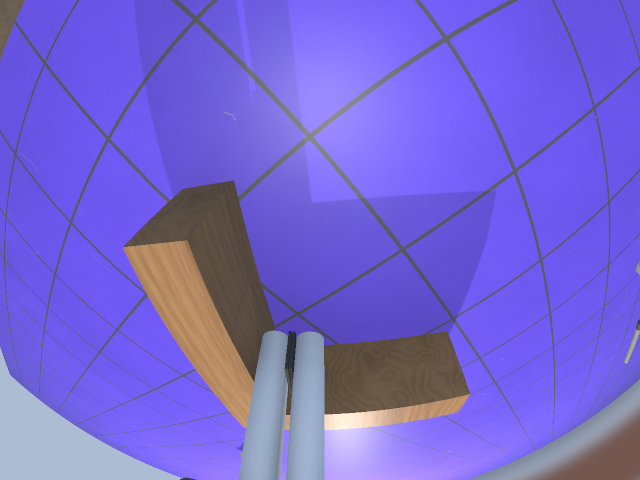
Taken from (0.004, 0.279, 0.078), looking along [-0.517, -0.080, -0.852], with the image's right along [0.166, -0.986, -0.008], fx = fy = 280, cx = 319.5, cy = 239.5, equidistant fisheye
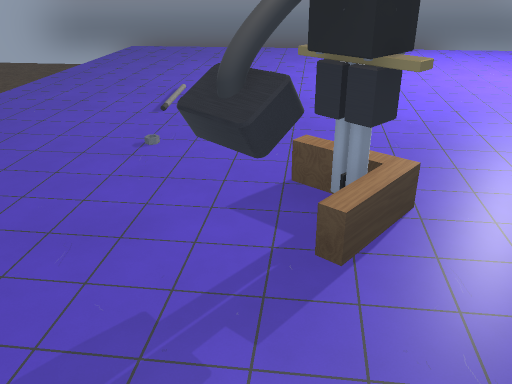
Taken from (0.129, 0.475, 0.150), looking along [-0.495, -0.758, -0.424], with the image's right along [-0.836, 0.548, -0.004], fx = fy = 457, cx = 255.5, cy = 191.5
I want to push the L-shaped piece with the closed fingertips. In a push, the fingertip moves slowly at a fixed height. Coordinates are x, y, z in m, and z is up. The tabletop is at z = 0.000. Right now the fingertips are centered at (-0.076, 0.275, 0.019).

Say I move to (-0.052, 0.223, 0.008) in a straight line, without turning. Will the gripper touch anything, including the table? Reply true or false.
false
